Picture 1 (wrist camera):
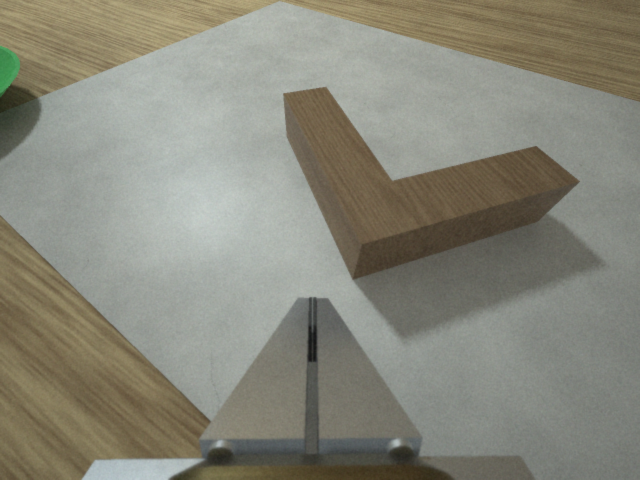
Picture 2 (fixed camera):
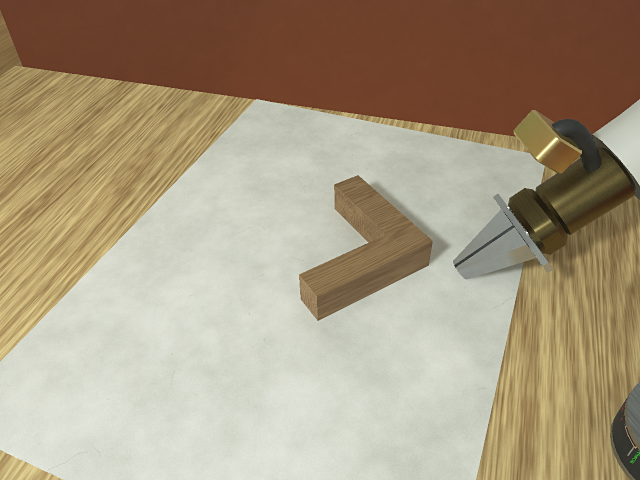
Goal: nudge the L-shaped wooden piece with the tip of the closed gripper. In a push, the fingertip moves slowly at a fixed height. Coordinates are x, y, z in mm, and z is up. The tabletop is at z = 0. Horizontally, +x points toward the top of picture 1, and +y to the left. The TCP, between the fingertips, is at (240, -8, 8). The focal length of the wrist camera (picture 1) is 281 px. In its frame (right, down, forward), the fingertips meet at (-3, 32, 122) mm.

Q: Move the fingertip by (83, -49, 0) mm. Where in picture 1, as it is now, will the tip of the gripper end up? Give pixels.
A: (396, 182)

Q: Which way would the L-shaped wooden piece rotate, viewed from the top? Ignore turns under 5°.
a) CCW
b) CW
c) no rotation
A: a
